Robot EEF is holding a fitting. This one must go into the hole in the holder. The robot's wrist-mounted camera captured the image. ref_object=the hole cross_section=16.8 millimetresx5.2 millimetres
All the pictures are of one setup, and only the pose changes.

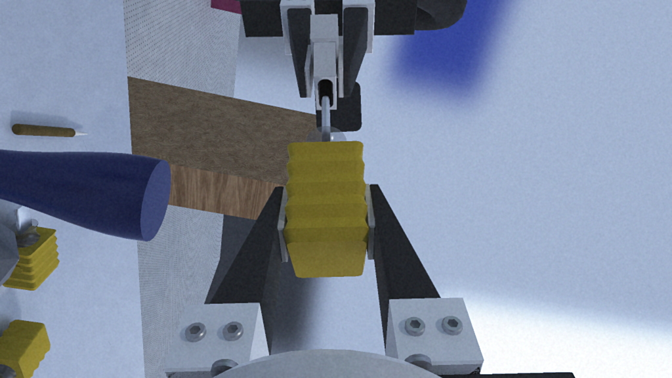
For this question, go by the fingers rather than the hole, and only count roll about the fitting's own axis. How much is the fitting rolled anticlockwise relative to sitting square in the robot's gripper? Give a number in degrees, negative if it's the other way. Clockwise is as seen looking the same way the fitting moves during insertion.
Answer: 0
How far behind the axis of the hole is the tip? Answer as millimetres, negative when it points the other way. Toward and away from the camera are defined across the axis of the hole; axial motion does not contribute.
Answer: 0
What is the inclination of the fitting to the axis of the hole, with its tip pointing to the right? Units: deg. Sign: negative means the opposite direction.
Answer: 0
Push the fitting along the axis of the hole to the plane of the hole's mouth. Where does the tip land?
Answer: (325, 94)
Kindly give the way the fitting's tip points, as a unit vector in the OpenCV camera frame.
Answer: [-0.02, -0.87, 0.50]

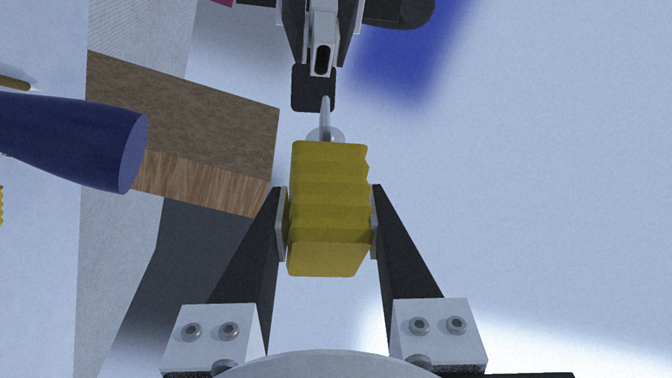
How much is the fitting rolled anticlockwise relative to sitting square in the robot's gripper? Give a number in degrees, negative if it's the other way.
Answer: -9
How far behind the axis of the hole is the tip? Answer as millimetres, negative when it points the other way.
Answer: -1
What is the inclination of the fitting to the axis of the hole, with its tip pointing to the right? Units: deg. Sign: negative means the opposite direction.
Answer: 0
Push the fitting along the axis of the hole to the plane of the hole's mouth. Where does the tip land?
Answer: (323, 59)
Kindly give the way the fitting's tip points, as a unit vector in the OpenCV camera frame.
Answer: [-0.02, -0.87, 0.49]

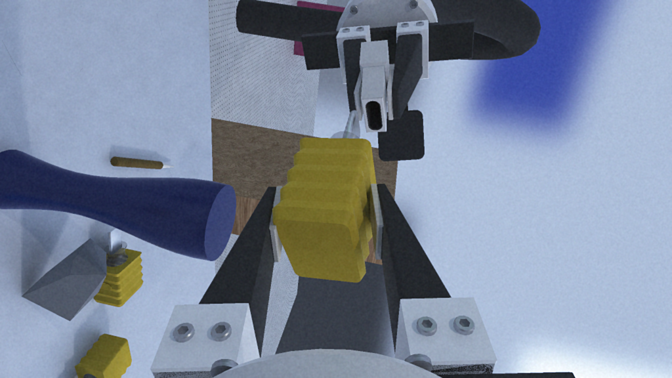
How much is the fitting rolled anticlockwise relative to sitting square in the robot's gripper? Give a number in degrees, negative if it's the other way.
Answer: 8
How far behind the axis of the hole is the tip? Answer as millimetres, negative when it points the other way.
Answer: 1
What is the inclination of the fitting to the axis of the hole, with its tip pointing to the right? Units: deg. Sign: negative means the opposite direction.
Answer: 7
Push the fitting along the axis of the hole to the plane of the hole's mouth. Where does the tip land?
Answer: (356, 117)
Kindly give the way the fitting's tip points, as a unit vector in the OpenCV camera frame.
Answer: [0.21, -0.74, 0.64]

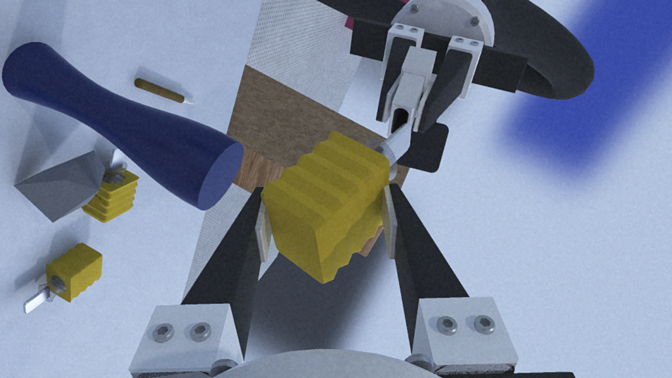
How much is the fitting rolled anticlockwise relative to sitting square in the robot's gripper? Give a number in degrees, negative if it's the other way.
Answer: 4
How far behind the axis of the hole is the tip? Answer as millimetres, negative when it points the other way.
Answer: -1
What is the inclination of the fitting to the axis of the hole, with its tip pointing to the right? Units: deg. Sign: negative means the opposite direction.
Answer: 21
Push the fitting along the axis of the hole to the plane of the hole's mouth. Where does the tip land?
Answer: (411, 126)
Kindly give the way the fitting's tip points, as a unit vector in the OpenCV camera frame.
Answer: [0.65, -0.59, 0.48]

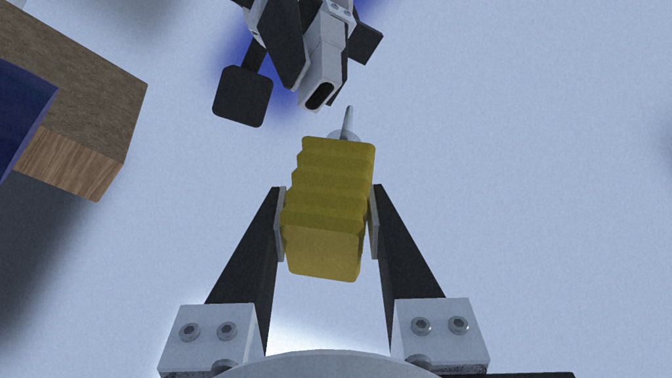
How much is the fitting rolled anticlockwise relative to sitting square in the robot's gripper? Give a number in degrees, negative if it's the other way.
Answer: -1
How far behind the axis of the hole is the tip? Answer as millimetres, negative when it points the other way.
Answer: 11
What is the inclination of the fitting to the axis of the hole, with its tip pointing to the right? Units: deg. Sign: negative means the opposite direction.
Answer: 11
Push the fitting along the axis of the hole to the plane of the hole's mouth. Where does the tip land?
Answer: (350, 113)
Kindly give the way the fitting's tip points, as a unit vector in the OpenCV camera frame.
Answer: [0.16, -0.78, 0.60]

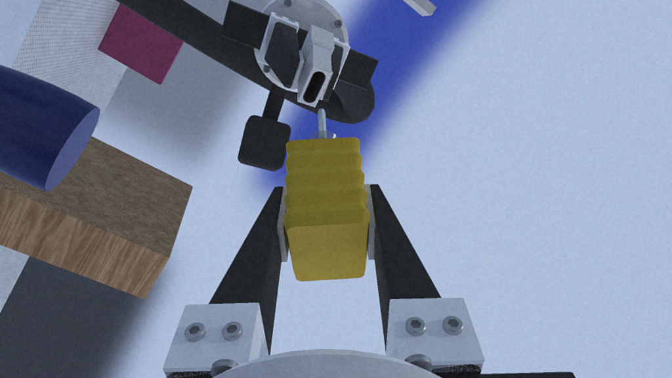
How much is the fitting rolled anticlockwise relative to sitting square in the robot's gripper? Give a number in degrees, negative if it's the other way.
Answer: 0
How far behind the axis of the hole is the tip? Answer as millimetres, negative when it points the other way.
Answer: 3
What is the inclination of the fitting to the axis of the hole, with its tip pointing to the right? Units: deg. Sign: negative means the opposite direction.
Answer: -1
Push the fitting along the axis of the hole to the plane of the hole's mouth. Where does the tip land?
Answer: (321, 92)
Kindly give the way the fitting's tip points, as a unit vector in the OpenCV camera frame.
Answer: [-0.06, -0.76, 0.65]

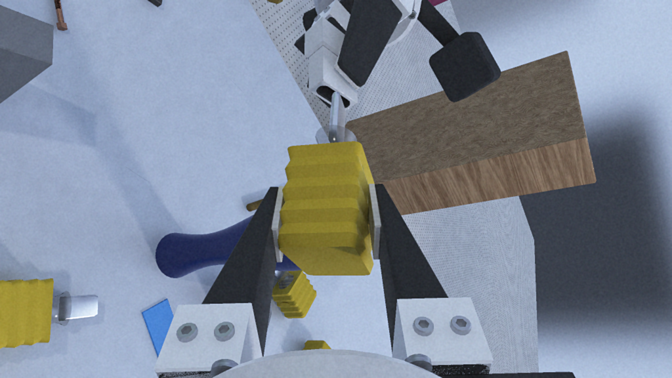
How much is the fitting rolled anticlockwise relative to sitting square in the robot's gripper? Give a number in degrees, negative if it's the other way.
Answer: 13
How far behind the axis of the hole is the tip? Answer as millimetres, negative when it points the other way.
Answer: -5
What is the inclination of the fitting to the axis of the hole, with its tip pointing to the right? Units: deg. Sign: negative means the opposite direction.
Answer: 5
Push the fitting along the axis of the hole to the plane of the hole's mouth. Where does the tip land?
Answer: (338, 89)
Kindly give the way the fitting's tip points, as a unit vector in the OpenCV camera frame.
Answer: [0.06, -0.90, 0.44]
